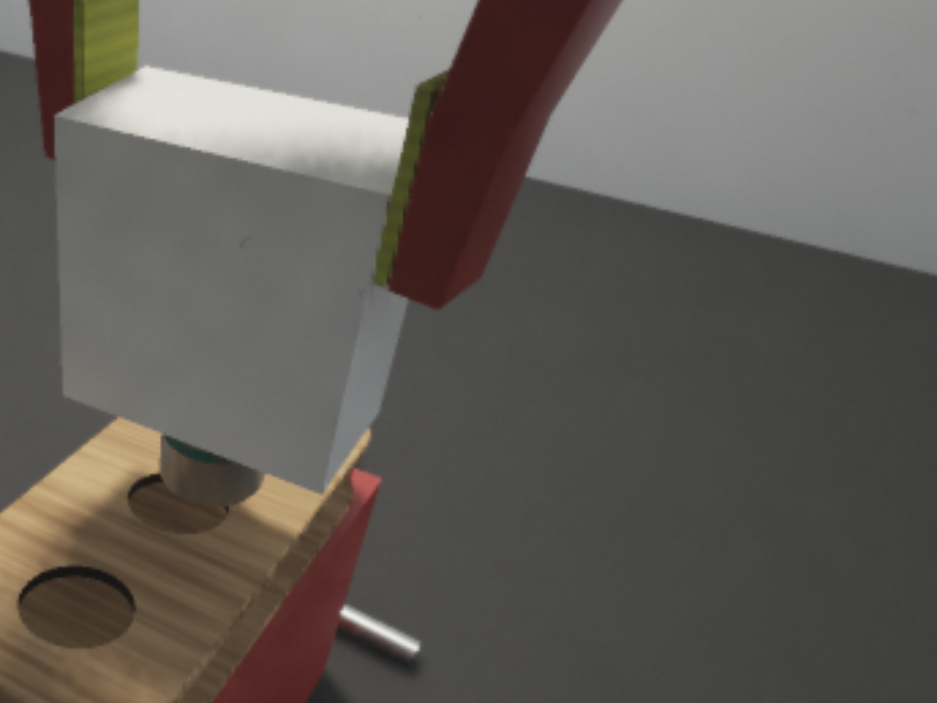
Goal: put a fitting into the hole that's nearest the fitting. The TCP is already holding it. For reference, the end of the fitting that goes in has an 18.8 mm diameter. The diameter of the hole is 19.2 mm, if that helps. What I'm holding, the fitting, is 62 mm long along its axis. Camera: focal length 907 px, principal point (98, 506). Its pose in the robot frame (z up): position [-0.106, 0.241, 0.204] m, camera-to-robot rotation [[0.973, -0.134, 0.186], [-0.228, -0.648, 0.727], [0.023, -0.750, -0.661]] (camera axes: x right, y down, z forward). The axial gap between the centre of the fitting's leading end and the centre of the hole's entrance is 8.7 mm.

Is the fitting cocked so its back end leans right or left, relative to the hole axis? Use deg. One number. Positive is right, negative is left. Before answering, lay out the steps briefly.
Tip at (211, 473)
50 mm back along its center line: (240, 207)
If it were straight, that would be at (258, 196)
The difference has a component of 16.2 px left
At about 6.96 px/mm, that's 16.2 / 6.96 = 2.3 mm
Its back end leans asin(2.3 / 50) = 3° that way, so its tip points right
So: -3
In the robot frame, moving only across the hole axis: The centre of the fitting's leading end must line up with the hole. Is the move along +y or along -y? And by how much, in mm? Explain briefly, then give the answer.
Move right ≈ -5.2 mm, along [0.92, -0.40, -0.03]
Move farther from the camera ≈ 1.7 mm, along [0.40, 0.92, -0.06]
y: -5.2 × -0.4 + 1.7 × 0.92 = 3.6 mm
So: +y, 3.6 mm
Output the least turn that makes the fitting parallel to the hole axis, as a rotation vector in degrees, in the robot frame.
[-4, 5, 0]
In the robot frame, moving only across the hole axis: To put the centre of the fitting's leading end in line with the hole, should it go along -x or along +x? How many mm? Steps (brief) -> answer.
Move right ≈ -5.2 mm, along [0.92, -0.40, -0.03]
Move farther from the camera ≈ 1.7 mm, along [0.40, 0.92, -0.06]
x: -5.2 × 0.92 + 1.7 × 0.4 = -4.1 mm
So: -x, 4.1 mm
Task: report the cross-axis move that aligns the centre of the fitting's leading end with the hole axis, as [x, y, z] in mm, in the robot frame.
[-4.1, 3.6, 0.0]
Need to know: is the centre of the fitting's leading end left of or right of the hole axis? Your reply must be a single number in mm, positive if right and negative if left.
5.2
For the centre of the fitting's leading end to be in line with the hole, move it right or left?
Left
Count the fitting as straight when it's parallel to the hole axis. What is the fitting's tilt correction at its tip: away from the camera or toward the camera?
The tip needs 5° toward the camera.
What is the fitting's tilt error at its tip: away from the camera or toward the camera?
The tip is off by 5° away from the camera.
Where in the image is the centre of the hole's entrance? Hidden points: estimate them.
(178, 501)
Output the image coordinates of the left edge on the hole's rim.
(127, 493)
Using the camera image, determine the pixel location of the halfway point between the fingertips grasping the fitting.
(239, 209)
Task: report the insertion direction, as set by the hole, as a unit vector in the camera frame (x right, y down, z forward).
[-0.06, 0.79, 0.61]
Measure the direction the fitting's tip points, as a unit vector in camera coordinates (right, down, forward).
[0.00, 0.74, 0.68]
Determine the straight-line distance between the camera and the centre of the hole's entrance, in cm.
17.1 cm
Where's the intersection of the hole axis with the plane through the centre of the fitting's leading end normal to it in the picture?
(183, 463)
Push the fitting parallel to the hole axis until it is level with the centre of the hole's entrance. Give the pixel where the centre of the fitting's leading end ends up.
(205, 511)
